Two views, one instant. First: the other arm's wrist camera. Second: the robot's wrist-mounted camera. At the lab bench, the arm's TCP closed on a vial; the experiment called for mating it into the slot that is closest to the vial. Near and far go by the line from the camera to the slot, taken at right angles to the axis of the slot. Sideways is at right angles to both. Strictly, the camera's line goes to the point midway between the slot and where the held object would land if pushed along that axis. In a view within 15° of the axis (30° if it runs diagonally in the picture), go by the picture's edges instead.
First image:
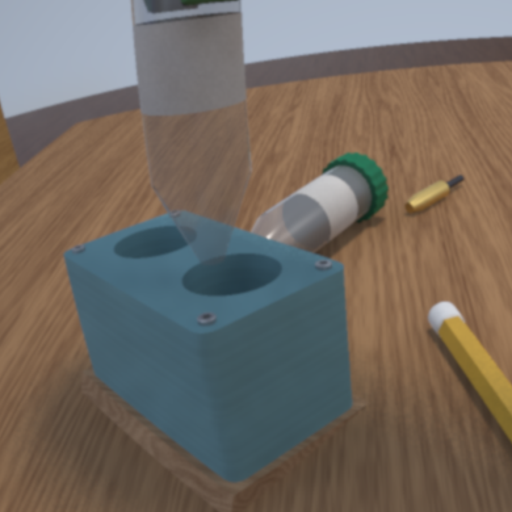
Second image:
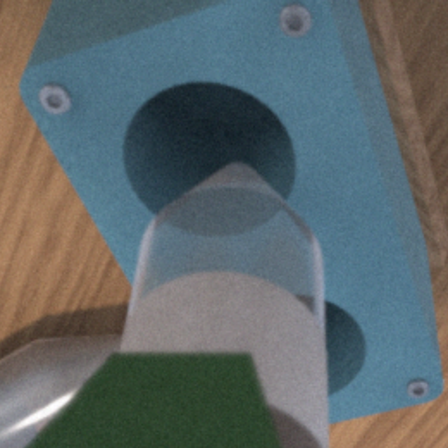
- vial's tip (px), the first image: (212, 260)
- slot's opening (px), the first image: (231, 273)
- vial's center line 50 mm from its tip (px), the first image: (191, 82)
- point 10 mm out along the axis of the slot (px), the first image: (227, 240)
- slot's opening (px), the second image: (210, 164)
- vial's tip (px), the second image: (238, 181)
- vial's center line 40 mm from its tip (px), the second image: (226, 334)
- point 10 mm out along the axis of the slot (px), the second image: (205, 198)
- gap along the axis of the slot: 5.5 mm
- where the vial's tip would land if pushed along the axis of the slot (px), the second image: (240, 163)
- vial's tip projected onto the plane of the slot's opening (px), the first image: (215, 277)

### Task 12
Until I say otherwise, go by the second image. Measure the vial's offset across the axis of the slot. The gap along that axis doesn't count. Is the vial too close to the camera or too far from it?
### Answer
Too close

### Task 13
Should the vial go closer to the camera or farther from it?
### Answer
Farther

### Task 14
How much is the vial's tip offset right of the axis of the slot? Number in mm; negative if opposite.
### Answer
+5.1

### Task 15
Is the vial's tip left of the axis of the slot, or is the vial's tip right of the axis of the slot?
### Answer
right

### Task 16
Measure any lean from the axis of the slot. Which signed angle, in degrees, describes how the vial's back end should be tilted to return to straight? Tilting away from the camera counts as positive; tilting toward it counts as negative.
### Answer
+2°

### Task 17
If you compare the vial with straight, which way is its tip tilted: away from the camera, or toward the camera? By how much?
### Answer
Away from the camera, 2 degrees

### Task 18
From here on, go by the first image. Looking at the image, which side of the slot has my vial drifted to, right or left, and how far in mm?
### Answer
Left, 5.0 mm

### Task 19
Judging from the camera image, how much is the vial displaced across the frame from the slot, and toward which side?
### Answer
5.0 mm toward the left
